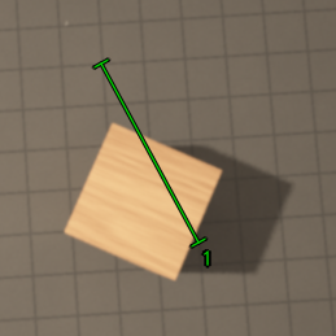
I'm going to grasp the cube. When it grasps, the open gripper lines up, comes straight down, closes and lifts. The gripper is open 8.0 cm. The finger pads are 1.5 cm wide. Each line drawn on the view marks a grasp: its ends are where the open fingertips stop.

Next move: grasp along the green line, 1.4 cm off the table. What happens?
It slips out as the fingers close.
